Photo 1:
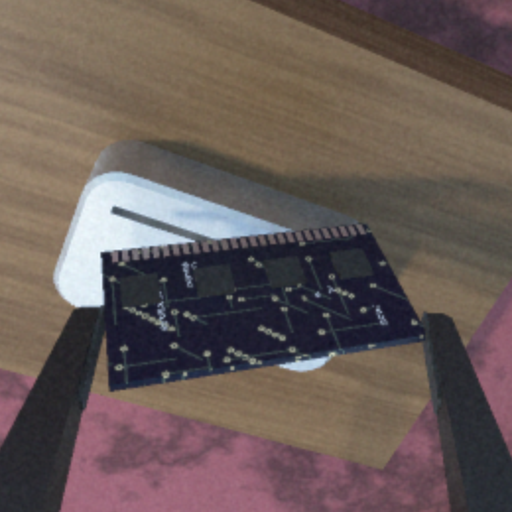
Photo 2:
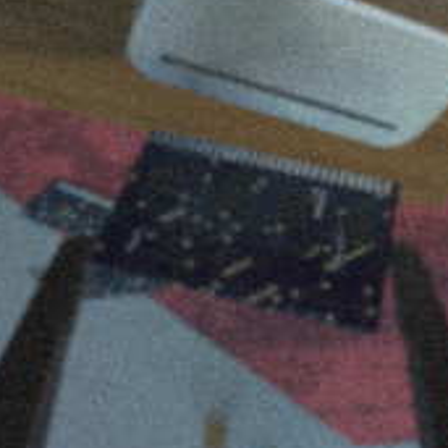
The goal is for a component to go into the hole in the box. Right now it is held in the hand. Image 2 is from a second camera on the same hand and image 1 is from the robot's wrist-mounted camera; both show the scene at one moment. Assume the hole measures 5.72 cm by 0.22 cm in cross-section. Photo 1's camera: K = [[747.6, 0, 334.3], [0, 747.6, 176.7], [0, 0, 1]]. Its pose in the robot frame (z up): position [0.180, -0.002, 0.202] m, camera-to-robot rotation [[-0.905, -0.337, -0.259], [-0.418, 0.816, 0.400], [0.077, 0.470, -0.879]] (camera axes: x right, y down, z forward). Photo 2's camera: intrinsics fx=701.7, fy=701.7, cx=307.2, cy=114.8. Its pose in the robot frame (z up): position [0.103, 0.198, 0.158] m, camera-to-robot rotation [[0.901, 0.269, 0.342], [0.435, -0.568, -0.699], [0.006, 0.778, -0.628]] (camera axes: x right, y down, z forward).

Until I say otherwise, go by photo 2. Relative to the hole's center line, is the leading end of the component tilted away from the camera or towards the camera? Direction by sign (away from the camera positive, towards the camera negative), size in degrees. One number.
5
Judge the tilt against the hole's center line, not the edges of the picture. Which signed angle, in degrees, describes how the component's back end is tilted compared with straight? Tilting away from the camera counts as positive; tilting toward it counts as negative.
-5°
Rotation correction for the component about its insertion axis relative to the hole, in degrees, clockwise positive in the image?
+21
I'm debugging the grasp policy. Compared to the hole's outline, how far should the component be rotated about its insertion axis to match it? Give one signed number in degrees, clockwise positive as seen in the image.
21°
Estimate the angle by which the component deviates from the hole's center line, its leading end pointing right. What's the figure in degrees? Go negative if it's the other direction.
12
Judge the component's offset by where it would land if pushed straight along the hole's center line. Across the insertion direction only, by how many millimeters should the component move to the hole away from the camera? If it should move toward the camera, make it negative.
-9 mm
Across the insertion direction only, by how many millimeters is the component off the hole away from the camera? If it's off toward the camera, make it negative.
+9 mm
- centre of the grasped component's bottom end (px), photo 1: x=240, y=239
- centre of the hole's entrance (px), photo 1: x=233, y=249
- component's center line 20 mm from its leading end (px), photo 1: x=259, y=301
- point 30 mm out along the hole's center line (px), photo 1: x=227, y=335
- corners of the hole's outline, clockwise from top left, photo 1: x=114, y=205, x=346, y=283, x=342, y=289, x=111, y=213
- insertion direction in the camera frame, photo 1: [-0.08, -0.47, 0.88]
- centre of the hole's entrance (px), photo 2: x=285, y=95
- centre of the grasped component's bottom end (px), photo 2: x=274, y=157
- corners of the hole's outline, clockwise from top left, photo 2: x=162, y=53, x=397, y=126, x=392, y=131, x=159, y=60
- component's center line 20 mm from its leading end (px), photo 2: x=251, y=229
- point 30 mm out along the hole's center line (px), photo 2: x=283, y=212
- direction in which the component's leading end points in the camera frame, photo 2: [0.21, -0.70, 0.69]
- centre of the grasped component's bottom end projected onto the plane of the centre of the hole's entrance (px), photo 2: x=275, y=121
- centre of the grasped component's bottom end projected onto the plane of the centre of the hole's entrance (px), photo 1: x=241, y=214
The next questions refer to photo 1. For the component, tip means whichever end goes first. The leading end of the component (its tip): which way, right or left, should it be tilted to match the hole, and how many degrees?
Right, 13°
